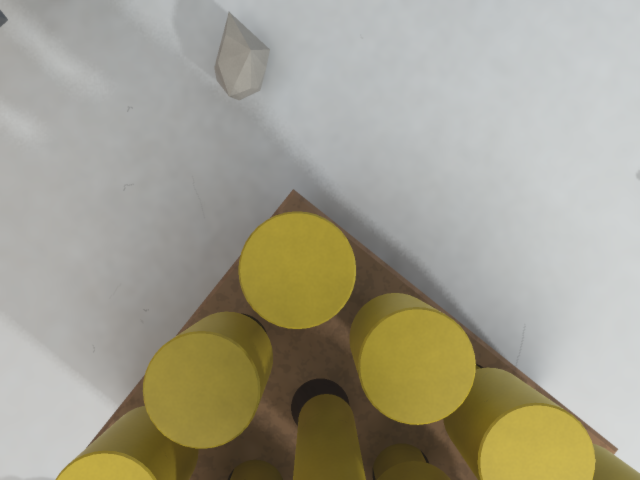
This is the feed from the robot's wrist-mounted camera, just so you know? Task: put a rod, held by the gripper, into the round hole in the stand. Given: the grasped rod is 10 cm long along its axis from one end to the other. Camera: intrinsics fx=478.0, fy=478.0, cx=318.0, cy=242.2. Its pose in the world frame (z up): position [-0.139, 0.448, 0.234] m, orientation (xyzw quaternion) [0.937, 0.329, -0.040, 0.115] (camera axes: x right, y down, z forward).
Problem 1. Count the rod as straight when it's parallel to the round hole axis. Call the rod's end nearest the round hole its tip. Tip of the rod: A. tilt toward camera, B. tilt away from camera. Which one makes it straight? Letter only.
B
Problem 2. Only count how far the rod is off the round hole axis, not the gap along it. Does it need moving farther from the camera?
No.
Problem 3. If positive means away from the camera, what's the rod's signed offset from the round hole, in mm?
+2.4 mm
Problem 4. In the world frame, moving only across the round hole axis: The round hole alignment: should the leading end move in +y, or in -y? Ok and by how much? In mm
+y, 0.5 mm
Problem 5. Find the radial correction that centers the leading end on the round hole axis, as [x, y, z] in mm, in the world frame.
[-3.1, 0.5, -0.1]
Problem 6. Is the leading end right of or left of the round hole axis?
Right
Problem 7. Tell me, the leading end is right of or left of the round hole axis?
Right
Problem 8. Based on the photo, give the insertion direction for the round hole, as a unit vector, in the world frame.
[0.00, -0.24, -0.97]
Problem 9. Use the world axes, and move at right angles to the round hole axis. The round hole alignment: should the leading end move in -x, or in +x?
-x
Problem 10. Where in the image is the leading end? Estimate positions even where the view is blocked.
(326, 419)
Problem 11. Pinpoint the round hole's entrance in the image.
(320, 407)
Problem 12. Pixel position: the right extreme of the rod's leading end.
(349, 419)
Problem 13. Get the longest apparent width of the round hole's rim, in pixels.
59 px
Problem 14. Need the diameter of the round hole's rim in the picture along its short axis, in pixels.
58 px
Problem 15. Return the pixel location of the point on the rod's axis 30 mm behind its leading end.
(328, 463)
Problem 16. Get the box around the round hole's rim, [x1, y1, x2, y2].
[291, 378, 349, 437]
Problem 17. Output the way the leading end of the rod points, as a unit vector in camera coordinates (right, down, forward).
[0.00, -0.04, 1.00]
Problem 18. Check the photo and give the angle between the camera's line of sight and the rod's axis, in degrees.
23 deg
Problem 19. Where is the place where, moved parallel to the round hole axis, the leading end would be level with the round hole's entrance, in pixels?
(326, 414)
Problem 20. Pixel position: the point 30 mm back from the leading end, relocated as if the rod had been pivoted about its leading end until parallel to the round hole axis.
(327, 458)
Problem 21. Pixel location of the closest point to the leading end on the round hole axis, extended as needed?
(320, 413)
